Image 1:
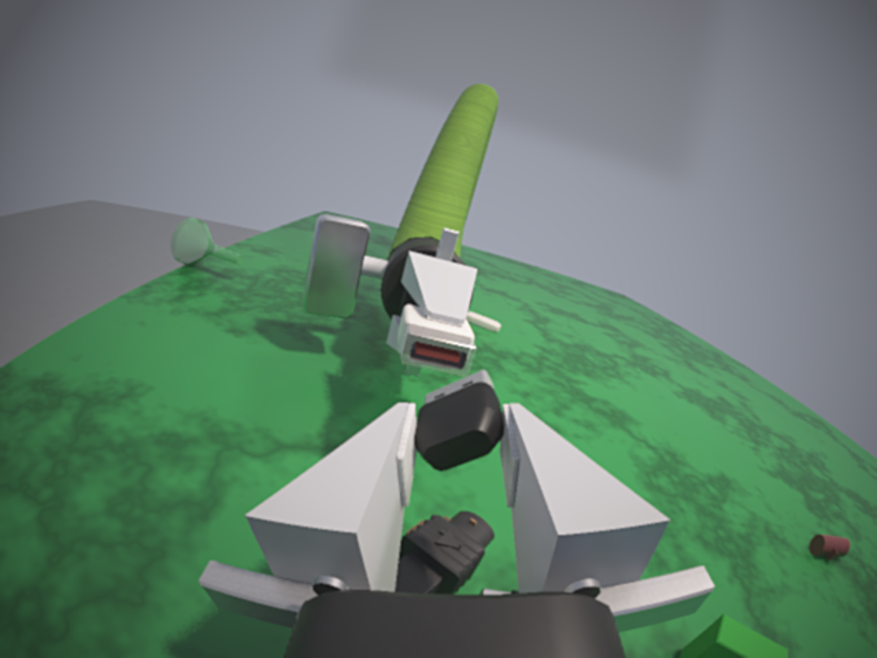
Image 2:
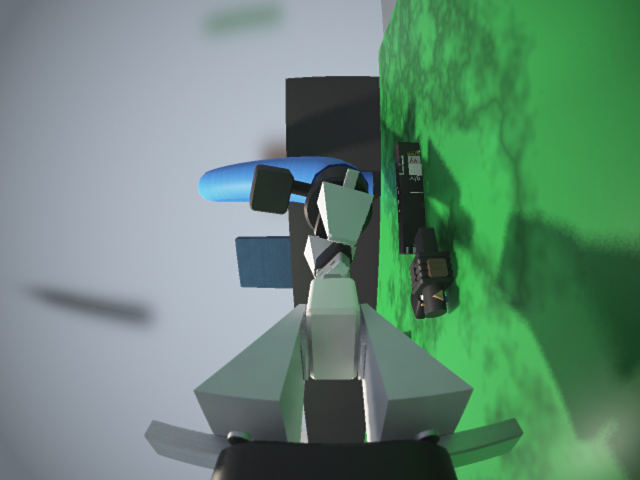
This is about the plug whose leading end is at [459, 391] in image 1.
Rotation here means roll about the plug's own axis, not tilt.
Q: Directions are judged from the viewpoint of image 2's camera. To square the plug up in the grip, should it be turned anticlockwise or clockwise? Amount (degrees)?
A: anticlockwise, 26.6°

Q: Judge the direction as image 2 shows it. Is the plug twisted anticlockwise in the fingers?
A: no

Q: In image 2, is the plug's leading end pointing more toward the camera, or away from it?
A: toward

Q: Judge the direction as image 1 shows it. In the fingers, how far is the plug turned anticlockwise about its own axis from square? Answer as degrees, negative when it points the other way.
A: 26.6
